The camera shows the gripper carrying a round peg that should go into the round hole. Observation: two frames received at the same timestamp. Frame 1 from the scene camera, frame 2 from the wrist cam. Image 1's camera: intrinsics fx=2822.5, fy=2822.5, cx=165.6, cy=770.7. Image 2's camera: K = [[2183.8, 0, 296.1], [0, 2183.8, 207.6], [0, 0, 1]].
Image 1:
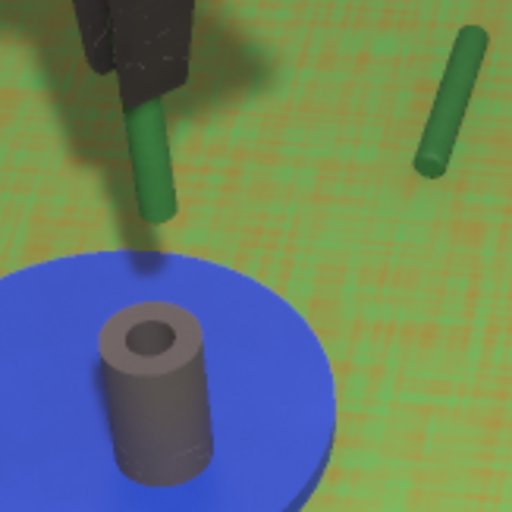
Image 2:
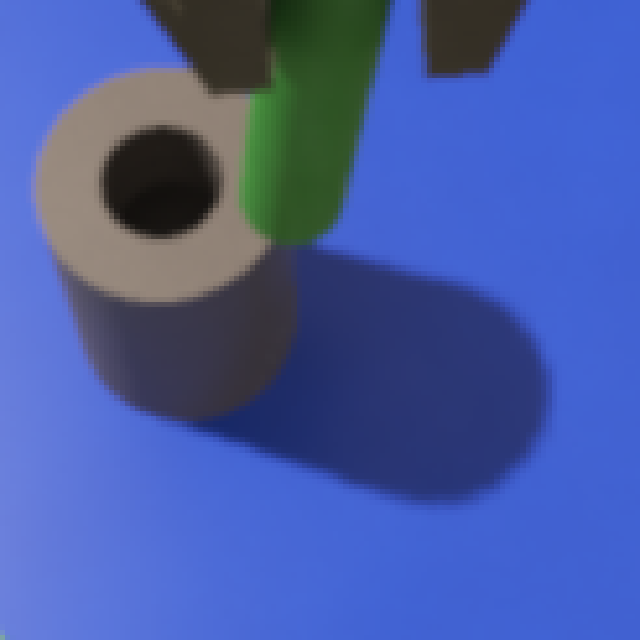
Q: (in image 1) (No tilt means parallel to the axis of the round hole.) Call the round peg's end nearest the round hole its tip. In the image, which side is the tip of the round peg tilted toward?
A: Right
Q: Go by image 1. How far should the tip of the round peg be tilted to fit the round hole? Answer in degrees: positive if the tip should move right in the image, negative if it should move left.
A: -2°
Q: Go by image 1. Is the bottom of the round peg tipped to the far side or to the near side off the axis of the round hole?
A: Near side
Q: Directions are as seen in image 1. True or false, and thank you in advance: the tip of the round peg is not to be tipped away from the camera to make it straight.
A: False
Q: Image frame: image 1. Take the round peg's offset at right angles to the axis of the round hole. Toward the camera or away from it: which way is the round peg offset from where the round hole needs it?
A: Away
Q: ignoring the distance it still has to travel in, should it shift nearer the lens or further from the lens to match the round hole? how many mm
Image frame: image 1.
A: nearer the lens, 14.7 mm
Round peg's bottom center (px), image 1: x=159, y=214
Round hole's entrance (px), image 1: x=150, y=338
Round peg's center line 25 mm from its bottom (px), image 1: x=143, y=114
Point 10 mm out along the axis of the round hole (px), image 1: x=145, y=303
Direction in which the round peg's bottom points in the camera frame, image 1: [0.12, 0.66, 0.74]
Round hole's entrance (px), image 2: x=161, y=181
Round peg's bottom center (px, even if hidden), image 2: x=291, y=200
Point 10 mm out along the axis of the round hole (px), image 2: x=152, y=133
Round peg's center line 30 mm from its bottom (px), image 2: x=324, y=17
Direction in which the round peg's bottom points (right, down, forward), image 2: [-0.07, 0.38, 0.92]
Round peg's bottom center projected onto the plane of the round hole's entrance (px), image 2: x=296, y=294
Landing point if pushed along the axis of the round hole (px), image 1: x=167, y=286
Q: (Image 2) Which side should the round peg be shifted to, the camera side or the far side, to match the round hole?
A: The far side, 11.8 mm.
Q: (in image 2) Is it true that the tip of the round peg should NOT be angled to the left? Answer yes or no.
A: yes
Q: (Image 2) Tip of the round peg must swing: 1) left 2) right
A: 2
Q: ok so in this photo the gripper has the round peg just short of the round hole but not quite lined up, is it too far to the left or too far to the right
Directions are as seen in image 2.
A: too far to the right
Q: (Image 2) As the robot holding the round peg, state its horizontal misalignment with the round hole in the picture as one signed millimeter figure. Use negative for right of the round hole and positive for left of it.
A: -10.1 mm
